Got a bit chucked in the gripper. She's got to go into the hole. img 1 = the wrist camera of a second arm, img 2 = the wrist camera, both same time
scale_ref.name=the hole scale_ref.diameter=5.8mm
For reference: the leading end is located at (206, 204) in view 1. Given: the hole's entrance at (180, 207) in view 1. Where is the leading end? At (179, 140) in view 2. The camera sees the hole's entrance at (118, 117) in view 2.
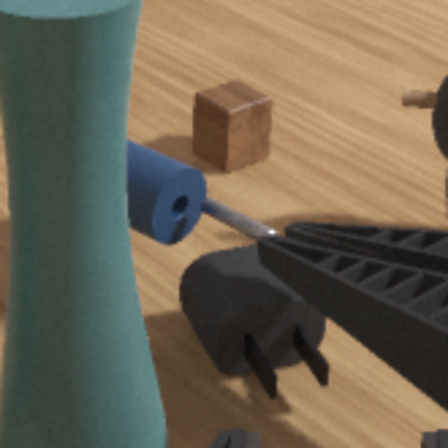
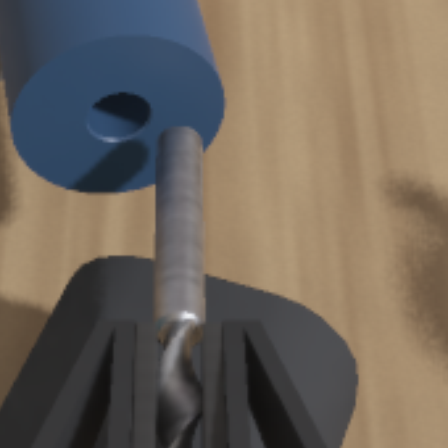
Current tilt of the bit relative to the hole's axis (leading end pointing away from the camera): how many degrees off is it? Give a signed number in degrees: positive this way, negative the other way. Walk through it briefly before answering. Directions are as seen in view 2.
Leading end at (179, 140)
30 mm back along its center line: (179, 384)
If it were straight, that would be at (246, 404)
The difference has a component of 28.5 px toward the camera
At about 7.74 px/mm, that's 28.5 / 7.74 = 3.7 mm
Its tail end leans asin(3.7 / 30) = 7° that way, so its leading end points away from the camera
Answer: 7

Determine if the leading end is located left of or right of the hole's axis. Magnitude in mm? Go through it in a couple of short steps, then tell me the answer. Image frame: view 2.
Leading end at (179, 140), hole at (118, 117)
Gap along the axis ≈ 4.0 mm
Pushed straight in, it lands at (171, 111)
Its miss has a component of 52.8 px right
Scale that way ≈ 10.69 px/mm
Offset = 52.8 / 10.69 = 4.9 mm
Answer: 4.9 mm right

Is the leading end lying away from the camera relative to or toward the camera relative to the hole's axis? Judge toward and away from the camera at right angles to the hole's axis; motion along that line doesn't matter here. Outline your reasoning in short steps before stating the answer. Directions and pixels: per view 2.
View 2: leading end at (179, 140), hole at (118, 117)
View 1: leading end at (206, 204), hole at (180, 207)
Let g be the gap along the axis, d the offset away from view 2's camera, and s the offset to the right in view 2
s ≈ 4.9 mm
In view 2 it looks 3.3 mm out along the axis: 0.7 g + 0.72 d - 0.02 s = 3.3
In view 1 it looks -3.2 mm across the axis (down is positive): 0.67 d - 0.74 s = -3.2
Solving: g = 4.2 mm, d = 0.6 mm
Answer: away

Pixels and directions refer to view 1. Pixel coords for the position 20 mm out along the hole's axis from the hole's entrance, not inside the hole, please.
(243, 236)

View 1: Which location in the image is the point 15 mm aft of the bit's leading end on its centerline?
(246, 225)

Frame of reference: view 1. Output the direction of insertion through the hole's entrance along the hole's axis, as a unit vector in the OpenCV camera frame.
[-0.82, -0.35, 0.46]

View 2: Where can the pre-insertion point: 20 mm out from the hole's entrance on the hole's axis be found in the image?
(154, 279)

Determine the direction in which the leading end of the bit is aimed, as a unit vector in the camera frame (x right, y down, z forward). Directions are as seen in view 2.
[0.00, -0.57, 0.82]

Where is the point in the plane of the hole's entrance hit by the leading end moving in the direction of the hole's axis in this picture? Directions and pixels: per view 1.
(193, 199)
